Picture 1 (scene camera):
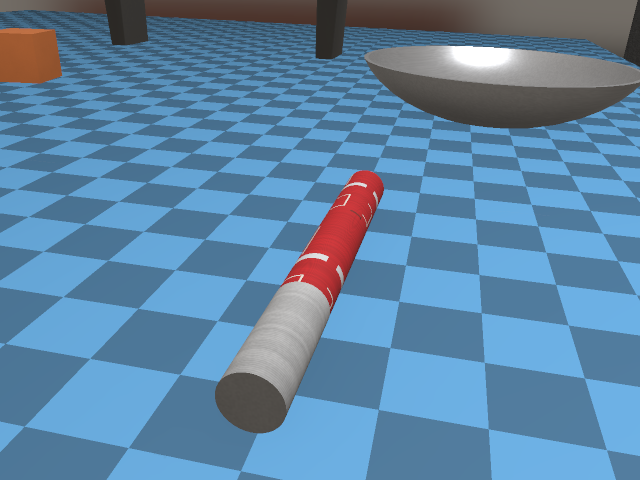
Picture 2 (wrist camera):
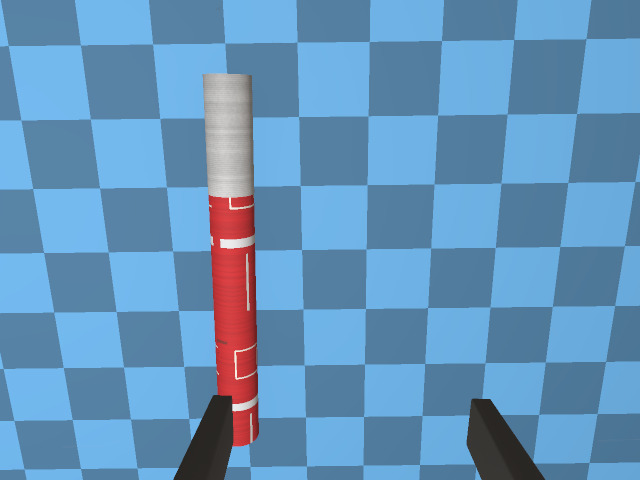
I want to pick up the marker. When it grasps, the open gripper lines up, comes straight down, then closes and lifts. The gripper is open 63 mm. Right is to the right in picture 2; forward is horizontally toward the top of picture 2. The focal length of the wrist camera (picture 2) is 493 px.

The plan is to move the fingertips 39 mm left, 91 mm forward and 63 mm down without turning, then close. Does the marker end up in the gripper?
Yes

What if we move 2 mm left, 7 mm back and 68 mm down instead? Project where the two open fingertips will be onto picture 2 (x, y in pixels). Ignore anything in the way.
[256, 329] and [412, 332]
